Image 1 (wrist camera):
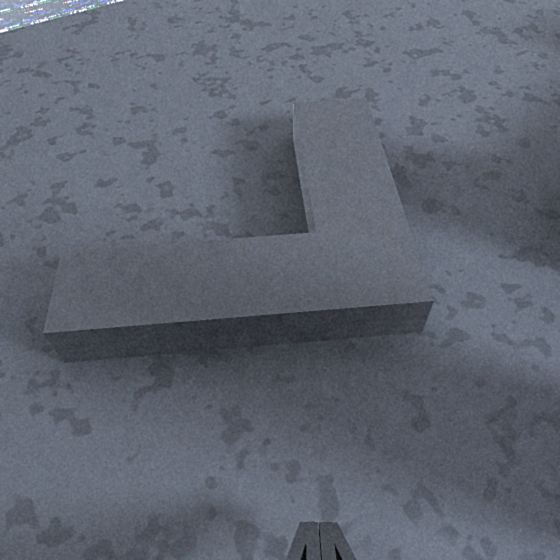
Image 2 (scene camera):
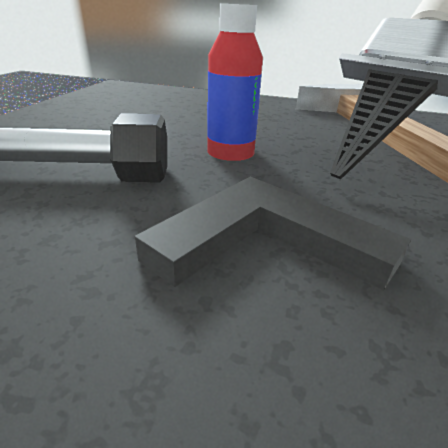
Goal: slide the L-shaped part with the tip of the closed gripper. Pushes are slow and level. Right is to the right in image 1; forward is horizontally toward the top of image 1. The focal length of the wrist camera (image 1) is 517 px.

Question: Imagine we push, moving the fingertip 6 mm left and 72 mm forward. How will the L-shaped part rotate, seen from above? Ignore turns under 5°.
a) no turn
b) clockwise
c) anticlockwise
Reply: a
